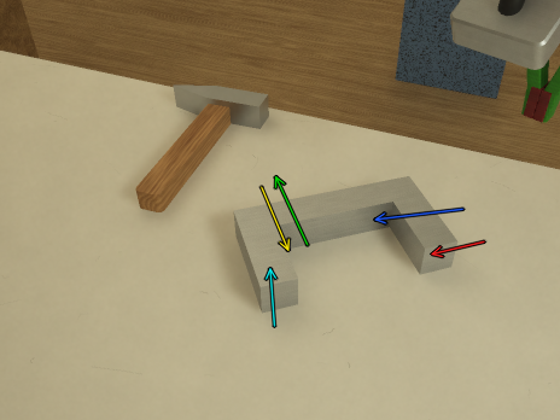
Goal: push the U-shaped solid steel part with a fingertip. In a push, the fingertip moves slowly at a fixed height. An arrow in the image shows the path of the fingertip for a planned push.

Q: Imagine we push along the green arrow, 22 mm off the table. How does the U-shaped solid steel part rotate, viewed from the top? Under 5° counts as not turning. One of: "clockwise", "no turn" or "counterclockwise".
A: clockwise
